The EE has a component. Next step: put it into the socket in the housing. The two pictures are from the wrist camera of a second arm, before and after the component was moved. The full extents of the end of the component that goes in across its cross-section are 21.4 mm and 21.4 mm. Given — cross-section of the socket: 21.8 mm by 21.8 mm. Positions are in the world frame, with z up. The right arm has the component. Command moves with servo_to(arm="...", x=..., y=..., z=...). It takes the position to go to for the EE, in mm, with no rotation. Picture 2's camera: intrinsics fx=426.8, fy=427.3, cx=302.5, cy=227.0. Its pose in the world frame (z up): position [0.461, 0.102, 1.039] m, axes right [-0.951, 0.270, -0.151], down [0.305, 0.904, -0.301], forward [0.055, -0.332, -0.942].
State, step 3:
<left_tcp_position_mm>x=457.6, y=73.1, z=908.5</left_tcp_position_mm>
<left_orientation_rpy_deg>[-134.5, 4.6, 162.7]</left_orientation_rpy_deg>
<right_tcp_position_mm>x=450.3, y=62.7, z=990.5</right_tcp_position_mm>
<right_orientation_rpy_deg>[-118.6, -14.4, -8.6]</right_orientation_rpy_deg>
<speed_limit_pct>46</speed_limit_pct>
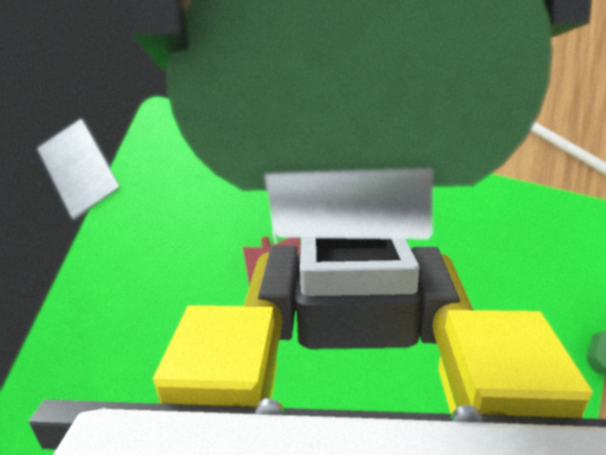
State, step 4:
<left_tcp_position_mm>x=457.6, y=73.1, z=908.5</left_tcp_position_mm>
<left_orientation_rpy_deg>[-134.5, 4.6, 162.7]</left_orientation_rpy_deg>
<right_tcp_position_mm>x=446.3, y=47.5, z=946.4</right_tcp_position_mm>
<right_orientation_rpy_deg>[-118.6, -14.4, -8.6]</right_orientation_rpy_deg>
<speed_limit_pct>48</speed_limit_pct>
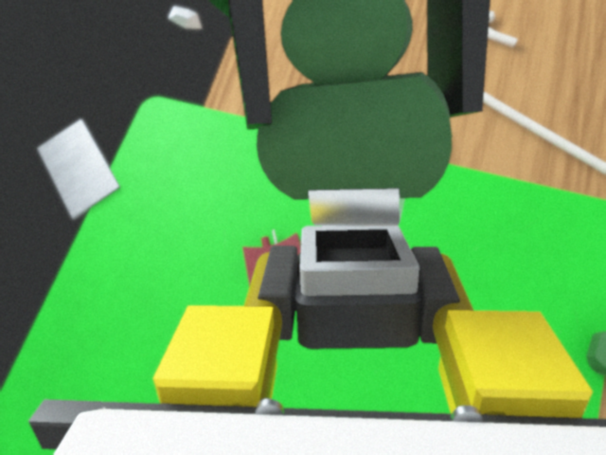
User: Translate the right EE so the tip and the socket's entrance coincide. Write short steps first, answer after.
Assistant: Now at x=446.3, y=47.5, z=946.4
Move by x=4.2, y=5.8, z=-8.1
x: 446.3 + 4.2 = 450.5
y: 47.5 + 5.8 = 53.3
z: 946.4 - 8.1 = 938.3
Answer: servo_to(arm="right", x=450.5, y=53.3, z=938.3)

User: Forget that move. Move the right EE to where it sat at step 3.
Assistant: servo_to(arm="right", x=450.3, y=62.7, z=990.5)
